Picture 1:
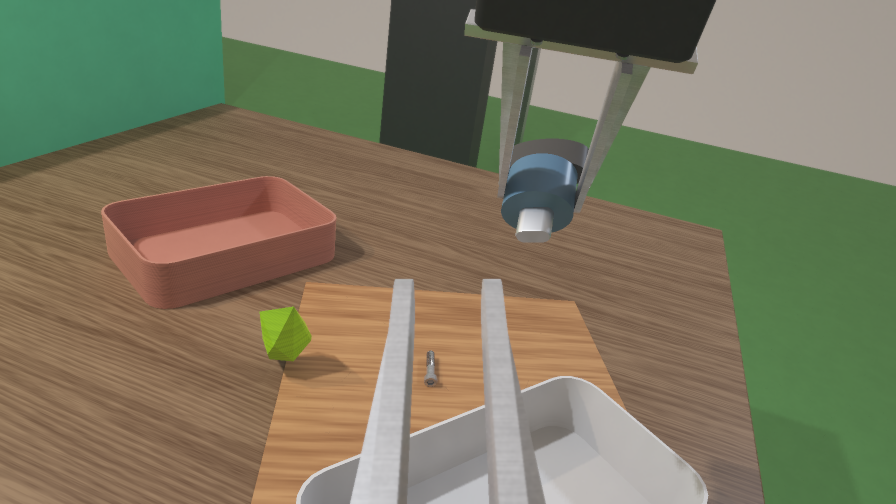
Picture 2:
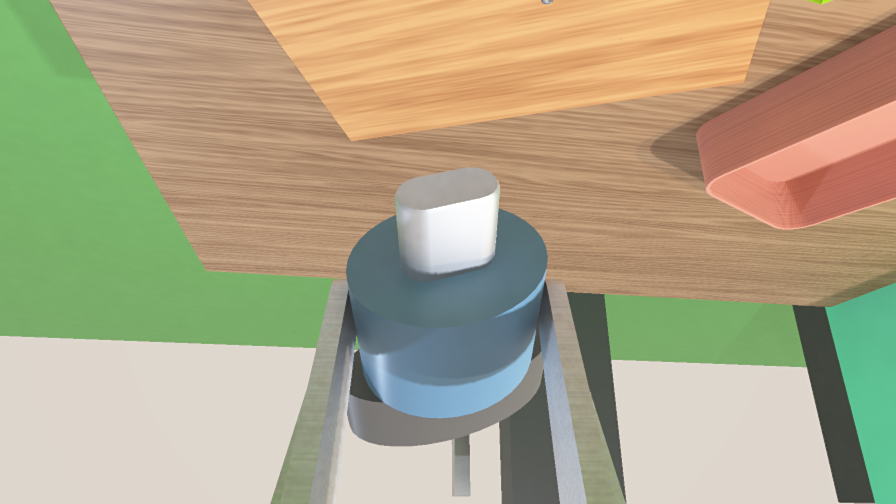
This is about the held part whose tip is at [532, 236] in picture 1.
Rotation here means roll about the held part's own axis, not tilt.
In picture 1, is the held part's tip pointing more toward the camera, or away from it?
toward
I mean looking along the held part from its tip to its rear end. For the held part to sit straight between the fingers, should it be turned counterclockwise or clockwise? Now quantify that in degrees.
18 degrees clockwise
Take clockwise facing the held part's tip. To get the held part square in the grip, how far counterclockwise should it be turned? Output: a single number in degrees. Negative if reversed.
-18
